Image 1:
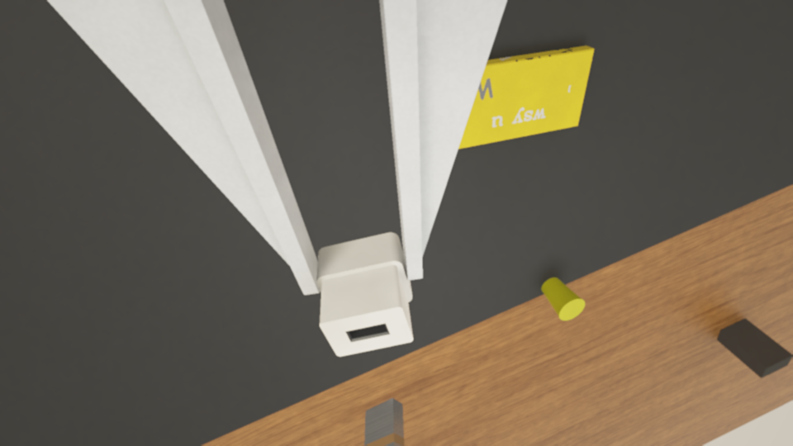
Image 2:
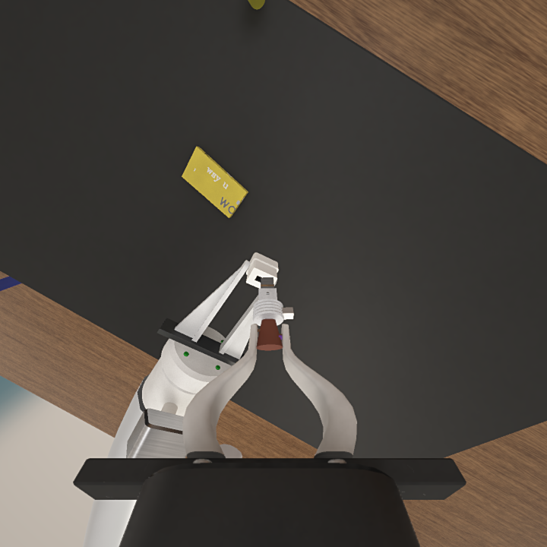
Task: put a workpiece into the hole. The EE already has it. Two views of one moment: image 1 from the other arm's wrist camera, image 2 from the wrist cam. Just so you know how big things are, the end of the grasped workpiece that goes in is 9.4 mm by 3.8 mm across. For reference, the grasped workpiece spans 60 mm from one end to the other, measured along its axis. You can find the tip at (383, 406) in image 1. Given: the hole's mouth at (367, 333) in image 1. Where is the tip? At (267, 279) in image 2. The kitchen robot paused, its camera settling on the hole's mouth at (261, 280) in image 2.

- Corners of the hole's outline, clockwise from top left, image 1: (347, 332), (384, 324), (387, 333), (352, 341)
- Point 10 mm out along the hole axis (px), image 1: (369, 366)
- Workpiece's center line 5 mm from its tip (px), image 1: (384, 426)
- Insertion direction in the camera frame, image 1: [-0.09, -0.65, 0.75]
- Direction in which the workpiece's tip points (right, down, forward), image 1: [-0.02, -0.63, 0.78]
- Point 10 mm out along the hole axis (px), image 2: (261, 286)
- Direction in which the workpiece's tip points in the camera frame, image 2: [-0.03, -0.58, 0.81]
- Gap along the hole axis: 15.2 mm
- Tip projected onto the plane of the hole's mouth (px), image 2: (267, 269)
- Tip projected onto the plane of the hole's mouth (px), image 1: (380, 354)

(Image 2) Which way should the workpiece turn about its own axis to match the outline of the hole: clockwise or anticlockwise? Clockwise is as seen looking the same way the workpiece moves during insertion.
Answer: Clockwise

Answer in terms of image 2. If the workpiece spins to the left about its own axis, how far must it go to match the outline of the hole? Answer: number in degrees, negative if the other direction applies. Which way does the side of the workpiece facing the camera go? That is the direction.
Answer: -28

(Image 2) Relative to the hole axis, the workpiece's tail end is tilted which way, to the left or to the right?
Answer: Right

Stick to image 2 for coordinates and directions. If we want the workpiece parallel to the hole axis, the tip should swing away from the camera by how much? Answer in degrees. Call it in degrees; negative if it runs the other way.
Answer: 4

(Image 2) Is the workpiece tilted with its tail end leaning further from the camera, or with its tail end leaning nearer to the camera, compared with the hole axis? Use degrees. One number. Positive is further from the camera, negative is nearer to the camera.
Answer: 4

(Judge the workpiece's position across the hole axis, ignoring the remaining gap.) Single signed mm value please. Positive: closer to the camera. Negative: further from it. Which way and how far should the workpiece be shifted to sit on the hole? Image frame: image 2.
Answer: -10.5

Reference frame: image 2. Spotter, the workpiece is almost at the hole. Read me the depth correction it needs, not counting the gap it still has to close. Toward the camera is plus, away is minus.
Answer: -10.5 mm
